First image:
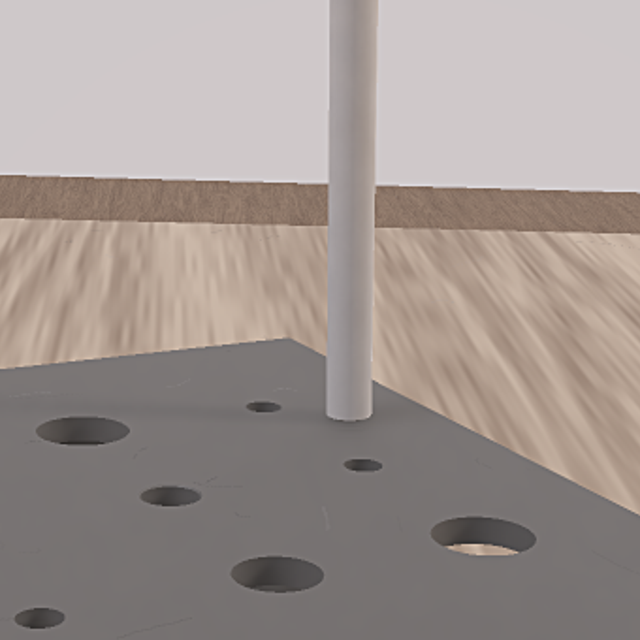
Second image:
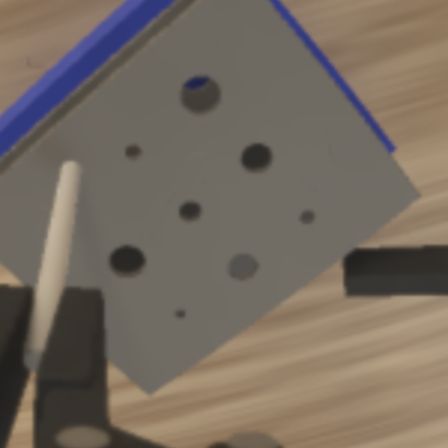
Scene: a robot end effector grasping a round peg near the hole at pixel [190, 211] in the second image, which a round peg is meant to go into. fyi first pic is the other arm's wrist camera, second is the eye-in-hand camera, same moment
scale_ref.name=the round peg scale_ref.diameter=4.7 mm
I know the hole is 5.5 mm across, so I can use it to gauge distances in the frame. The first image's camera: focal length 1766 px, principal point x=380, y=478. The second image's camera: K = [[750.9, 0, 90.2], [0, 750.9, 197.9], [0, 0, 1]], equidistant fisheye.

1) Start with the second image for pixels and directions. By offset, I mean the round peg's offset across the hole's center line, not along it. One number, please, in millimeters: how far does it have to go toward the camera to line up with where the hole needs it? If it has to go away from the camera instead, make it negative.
-10.9 mm

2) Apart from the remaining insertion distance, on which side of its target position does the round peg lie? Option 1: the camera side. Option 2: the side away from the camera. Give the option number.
1

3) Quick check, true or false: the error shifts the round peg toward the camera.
True

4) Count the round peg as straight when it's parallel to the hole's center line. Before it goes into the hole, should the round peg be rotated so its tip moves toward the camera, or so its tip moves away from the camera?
It should be rotated so its tip moves away from the camera.

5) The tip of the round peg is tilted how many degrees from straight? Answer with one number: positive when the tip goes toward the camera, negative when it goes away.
+1.7°

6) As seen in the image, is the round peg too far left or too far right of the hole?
Too far left

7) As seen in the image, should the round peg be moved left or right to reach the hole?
Right

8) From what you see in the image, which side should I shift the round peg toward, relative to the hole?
The right
